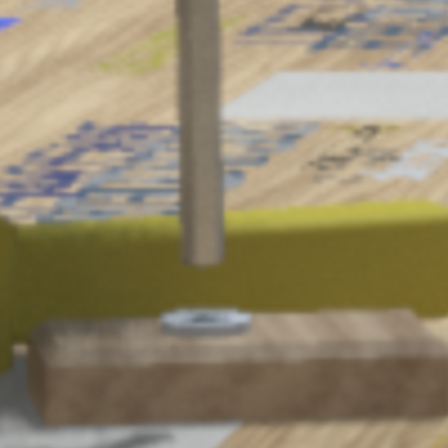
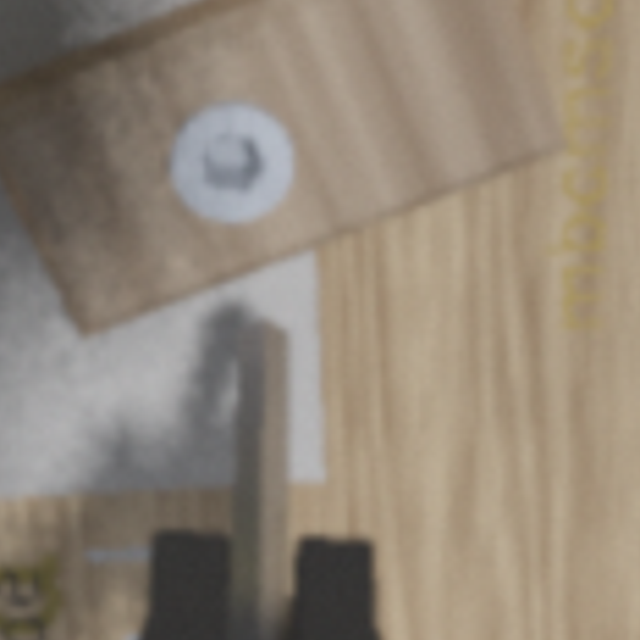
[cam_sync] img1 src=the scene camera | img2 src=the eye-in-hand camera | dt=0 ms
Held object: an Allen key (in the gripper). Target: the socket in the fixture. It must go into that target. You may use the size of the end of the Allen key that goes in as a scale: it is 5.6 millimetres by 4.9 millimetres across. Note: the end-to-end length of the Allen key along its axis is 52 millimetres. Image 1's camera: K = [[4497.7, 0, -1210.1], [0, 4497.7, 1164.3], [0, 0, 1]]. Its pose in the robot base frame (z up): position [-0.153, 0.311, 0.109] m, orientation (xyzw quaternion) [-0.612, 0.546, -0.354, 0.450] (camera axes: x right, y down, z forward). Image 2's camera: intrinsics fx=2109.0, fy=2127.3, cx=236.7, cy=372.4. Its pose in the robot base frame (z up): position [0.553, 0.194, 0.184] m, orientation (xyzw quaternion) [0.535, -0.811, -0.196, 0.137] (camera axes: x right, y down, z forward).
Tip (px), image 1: (202, 261)
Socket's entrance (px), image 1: (206, 318)
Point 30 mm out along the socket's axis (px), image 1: (217, 93)
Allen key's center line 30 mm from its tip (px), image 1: (198, 34)
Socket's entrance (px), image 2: (232, 165)
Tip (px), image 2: (263, 340)
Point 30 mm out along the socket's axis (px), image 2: (236, 302)
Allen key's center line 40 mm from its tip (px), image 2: (259, 625)
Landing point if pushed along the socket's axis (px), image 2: (261, 295)
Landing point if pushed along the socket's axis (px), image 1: (199, 336)

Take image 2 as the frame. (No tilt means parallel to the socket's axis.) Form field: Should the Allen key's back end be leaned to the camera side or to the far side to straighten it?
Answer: The back end should be leaned 7° to the camera side.

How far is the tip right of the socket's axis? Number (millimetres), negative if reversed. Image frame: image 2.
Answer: 2.3

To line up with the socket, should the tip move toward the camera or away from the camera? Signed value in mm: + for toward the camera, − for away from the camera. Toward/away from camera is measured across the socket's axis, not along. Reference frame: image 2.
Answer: 13.8

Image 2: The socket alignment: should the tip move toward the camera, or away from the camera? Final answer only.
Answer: Toward

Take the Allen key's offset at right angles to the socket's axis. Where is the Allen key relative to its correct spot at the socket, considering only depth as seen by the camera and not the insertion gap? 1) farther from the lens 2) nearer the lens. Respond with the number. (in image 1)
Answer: 2

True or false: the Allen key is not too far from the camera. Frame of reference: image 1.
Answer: True

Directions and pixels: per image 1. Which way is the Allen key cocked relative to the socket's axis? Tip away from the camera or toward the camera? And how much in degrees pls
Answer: Away, 6°
